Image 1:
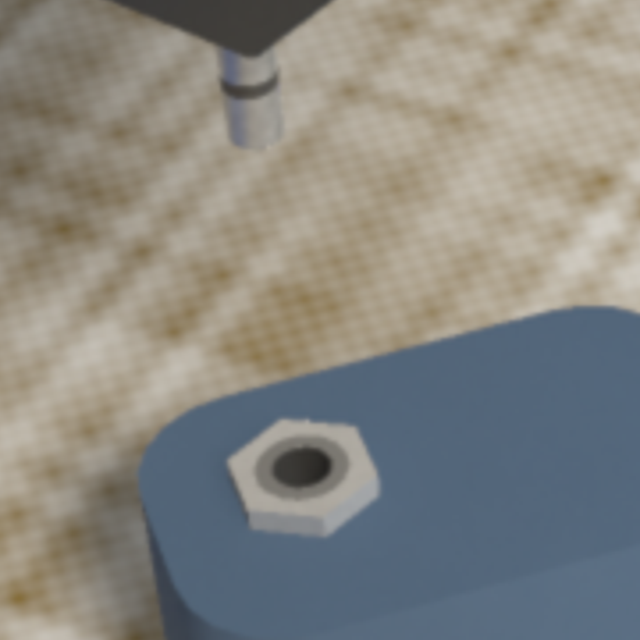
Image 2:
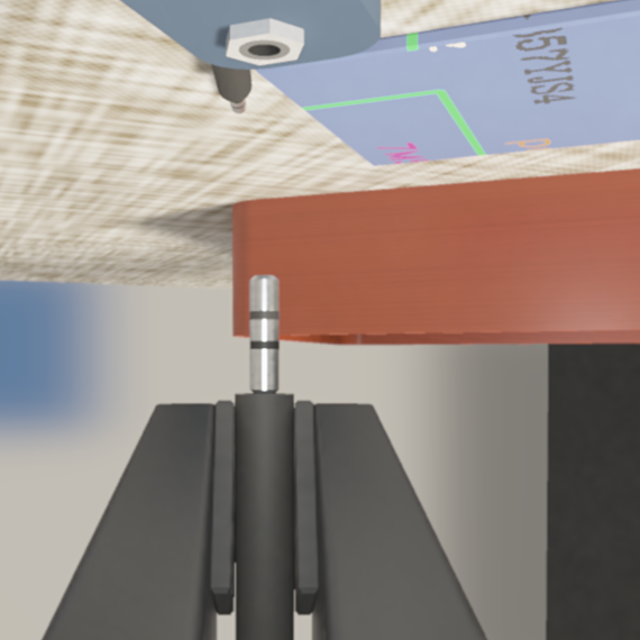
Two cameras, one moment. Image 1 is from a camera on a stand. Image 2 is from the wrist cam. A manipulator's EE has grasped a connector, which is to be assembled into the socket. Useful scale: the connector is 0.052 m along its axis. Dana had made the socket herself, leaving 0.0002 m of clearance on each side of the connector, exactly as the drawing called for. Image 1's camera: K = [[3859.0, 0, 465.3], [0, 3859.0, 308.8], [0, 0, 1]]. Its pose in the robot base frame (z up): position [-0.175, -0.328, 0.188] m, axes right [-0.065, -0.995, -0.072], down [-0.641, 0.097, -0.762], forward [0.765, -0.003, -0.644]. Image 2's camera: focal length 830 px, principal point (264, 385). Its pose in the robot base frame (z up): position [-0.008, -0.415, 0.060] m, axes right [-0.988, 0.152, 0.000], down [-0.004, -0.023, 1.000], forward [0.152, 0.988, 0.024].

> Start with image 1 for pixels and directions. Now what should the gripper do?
It's lined up and straight, so push it straight in.
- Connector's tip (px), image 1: (257, 138)
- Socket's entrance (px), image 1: (302, 467)
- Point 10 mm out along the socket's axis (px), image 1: (286, 349)
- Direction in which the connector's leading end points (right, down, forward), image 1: [0.07, 0.76, 0.64]
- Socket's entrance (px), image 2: (264, 50)
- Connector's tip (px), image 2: (264, 276)
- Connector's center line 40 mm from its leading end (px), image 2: (264, 610)
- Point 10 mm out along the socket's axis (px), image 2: (264, 135)
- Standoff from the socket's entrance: 27 mm
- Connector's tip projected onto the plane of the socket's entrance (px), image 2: (264, 50)
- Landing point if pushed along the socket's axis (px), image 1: (301, 467)
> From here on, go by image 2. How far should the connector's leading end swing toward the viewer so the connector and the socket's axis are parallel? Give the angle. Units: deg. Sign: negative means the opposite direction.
0
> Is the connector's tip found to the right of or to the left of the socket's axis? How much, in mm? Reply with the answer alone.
0 mm
